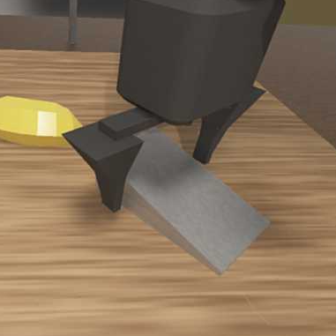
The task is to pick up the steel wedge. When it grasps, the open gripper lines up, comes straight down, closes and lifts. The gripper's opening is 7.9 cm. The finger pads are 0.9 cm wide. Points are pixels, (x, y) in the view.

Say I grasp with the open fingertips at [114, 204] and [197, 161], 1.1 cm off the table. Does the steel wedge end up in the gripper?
Yes.
